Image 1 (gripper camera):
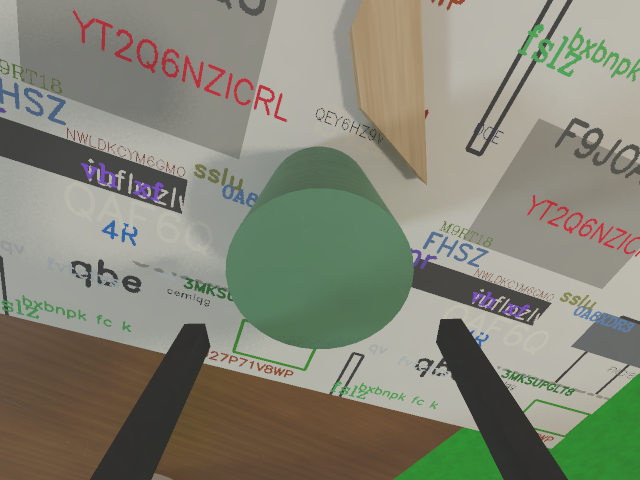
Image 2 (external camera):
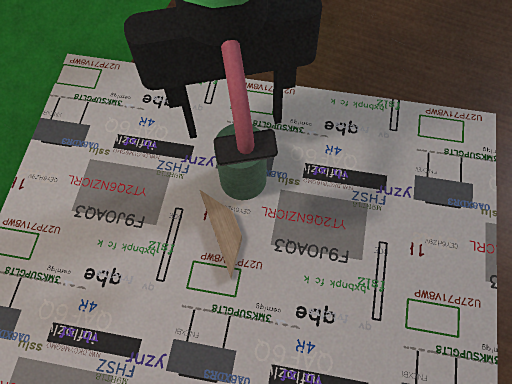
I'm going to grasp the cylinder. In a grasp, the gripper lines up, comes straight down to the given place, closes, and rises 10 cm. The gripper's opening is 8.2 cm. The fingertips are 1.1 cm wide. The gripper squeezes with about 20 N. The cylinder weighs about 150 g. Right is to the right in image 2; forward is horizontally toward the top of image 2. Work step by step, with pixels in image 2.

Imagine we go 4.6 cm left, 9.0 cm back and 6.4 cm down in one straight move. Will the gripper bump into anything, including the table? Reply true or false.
Path of the gripper's tip: (235, 126) to (195, 229)
Height above the table: 6.7 cm to 0.2 cm
After 2.8 cm, a finger hits the cylinder at (264, 137).
Answer: true
